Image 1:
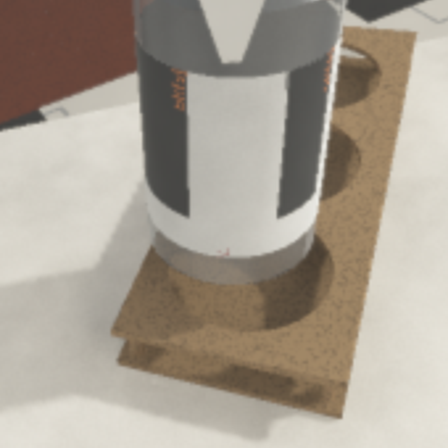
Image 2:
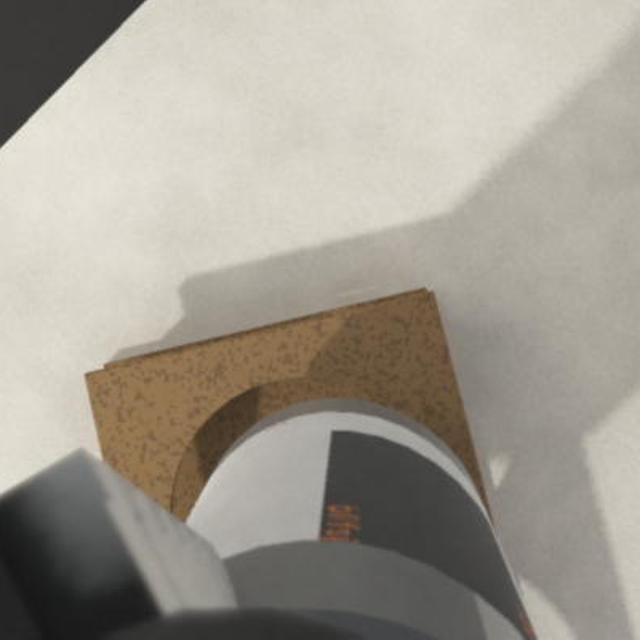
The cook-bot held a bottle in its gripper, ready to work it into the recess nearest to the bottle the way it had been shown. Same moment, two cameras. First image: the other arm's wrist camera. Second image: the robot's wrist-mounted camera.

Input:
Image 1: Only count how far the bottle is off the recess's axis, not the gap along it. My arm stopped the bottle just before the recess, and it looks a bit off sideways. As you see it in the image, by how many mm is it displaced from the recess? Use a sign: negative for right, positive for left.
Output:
+6 mm
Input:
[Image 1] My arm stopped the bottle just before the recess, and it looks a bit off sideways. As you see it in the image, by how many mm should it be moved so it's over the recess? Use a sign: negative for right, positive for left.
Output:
-6 mm
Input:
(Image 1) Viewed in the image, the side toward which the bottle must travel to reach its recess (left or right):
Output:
Right
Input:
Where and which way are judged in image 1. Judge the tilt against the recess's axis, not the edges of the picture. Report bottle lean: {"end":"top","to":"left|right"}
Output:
{"end":"top","to":"right"}
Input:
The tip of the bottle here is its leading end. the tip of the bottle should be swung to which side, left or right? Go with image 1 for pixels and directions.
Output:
right
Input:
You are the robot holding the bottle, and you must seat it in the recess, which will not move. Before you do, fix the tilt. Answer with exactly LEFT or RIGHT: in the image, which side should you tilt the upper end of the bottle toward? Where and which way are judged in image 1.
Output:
LEFT
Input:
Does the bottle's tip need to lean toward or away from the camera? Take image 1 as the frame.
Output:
It needs to lean away from the camera.
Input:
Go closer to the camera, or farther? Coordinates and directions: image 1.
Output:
Closer.
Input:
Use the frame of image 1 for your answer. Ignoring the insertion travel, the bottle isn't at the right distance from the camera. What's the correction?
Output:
Bring it closer to the camera.
